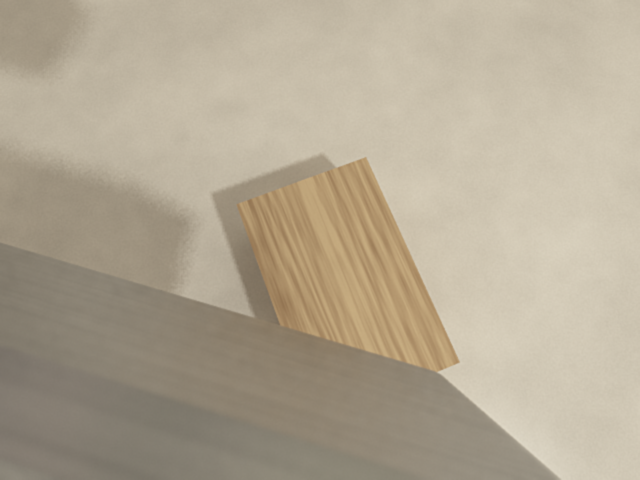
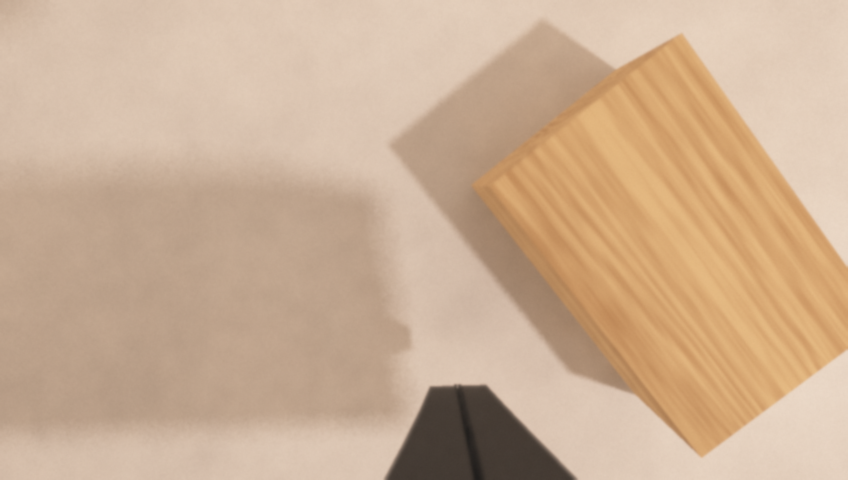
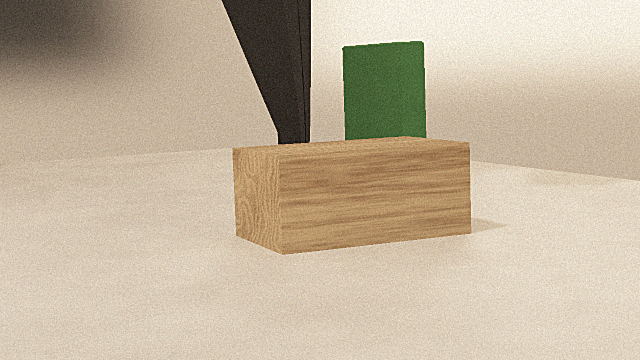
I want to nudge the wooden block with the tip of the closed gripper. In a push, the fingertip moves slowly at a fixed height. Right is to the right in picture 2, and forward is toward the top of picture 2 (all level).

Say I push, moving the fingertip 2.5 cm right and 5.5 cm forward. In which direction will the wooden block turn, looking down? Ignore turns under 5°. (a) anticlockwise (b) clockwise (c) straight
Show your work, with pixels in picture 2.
The push goes from (457, 393) to (565, 166).
In picture 2, it goes mostly up.
The center of mass is at (654, 245). Projected to the push's height, it's at (671, 249).
The push's line passes left of the center of mass.
Pushing up, left of the center of mass, turns it clockwise.
Answer: b

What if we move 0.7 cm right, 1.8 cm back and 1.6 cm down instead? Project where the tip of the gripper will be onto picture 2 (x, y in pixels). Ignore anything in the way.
(476, 430)

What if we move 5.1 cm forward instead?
(459, 184)
